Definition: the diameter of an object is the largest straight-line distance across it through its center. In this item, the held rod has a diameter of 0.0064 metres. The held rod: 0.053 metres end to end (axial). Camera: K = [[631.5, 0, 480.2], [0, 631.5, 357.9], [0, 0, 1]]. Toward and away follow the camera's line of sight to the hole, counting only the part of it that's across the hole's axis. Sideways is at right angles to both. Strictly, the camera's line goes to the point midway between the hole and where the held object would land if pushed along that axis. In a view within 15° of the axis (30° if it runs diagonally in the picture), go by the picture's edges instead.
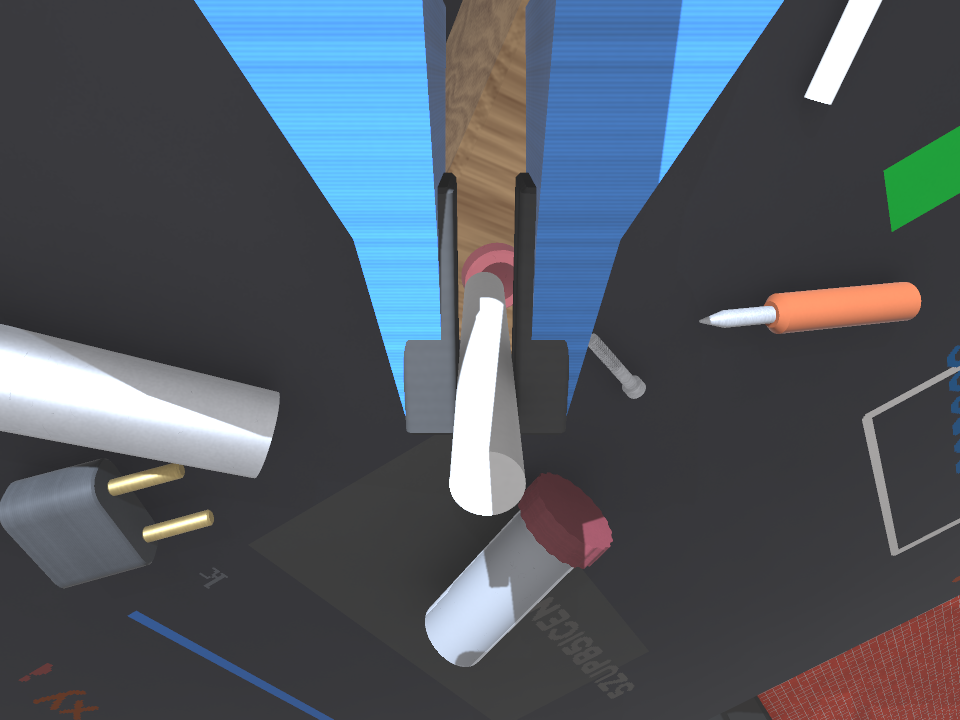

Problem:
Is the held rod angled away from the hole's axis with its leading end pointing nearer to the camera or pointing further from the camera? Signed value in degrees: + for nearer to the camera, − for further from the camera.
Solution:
-15
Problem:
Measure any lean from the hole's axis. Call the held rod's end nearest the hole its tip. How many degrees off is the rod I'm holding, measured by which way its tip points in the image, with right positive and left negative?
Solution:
7°
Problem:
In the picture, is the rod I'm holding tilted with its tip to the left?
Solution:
No
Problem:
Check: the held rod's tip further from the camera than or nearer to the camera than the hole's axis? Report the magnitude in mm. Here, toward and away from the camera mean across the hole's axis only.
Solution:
nearer, 5 mm
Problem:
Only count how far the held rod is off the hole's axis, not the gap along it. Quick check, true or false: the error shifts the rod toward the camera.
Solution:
True
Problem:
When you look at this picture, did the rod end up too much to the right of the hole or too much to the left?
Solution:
left
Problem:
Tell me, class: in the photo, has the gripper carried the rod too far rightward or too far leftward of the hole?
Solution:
It has carried it too far leftward.
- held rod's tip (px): (484, 291)
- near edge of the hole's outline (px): (489, 264)
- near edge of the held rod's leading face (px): (475, 273)
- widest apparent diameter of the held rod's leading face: 40 px
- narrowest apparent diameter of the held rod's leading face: 38 px
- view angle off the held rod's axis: 17 degrees
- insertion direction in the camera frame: [-0.21, -0.54, 0.81]
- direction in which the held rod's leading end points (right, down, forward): [0.00, -0.40, 0.92]
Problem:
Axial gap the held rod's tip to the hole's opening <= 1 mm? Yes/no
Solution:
no
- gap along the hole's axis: 10 mm
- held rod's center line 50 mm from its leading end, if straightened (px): (596, 527)
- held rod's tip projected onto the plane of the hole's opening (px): (472, 265)
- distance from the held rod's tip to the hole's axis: 6 mm
